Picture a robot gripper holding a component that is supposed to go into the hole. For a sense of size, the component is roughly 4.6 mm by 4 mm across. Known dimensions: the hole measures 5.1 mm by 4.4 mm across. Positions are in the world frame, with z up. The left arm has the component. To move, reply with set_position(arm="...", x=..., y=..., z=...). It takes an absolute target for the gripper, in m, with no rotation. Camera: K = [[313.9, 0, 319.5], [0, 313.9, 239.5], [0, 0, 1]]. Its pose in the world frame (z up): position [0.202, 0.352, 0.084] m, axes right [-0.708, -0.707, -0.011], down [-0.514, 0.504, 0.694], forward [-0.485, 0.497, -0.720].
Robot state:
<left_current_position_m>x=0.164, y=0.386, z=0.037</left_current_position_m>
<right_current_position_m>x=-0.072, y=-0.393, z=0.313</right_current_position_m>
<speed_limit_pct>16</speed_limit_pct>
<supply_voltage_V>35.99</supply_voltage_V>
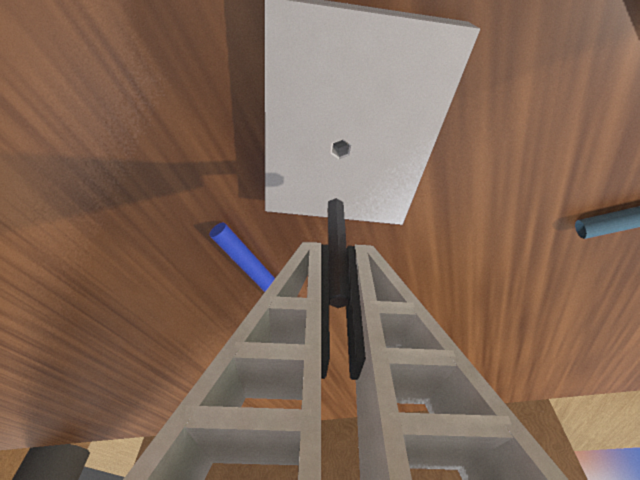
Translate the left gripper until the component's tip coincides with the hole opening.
set_position(arm="left", x=0.169, y=0.379, z=0.025)
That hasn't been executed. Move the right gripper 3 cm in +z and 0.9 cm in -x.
set_position(arm="right", x=-0.081, y=-0.393, z=0.343)
